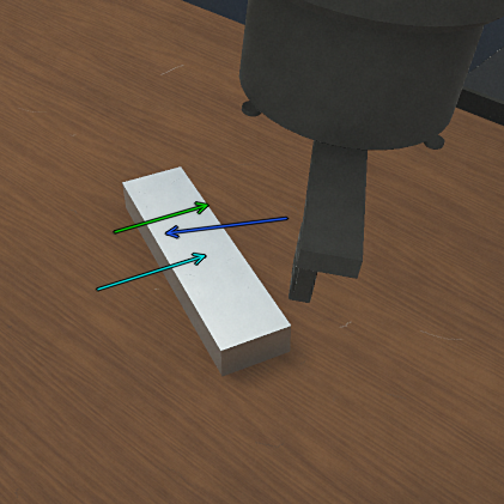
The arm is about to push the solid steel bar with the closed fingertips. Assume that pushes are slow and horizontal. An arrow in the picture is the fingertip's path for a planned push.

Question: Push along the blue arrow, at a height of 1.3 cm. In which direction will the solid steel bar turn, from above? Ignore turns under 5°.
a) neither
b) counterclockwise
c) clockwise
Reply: b
